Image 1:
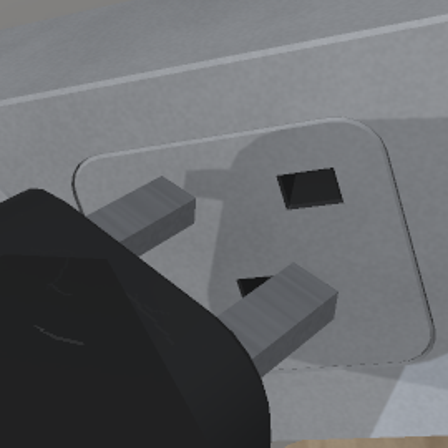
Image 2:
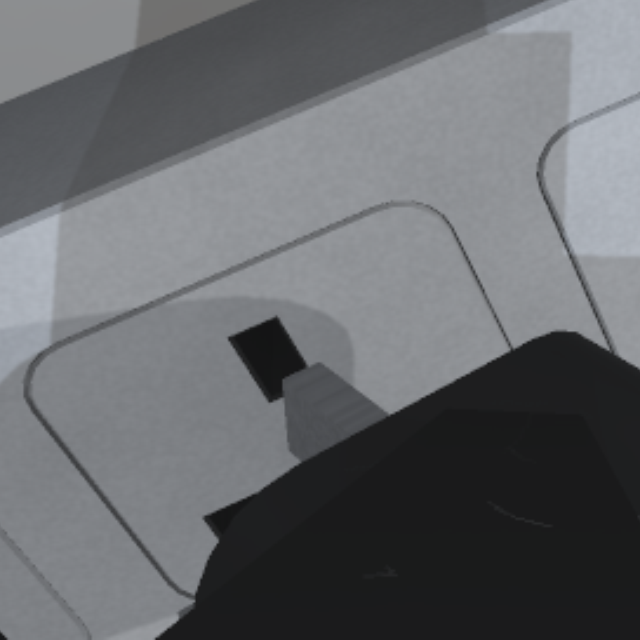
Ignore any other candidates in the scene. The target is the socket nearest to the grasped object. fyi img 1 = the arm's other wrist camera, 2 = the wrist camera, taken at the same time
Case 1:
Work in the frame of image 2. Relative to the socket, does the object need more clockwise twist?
No.

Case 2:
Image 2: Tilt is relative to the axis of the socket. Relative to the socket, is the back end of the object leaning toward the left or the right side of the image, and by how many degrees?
Toward the right side, 31.5 degrees

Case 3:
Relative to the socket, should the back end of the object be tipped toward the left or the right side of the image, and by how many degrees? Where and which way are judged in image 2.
Toward the left side, 31.5 degrees

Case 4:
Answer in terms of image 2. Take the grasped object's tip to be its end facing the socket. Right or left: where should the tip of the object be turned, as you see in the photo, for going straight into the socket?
right

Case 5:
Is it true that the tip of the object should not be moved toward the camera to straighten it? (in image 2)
No
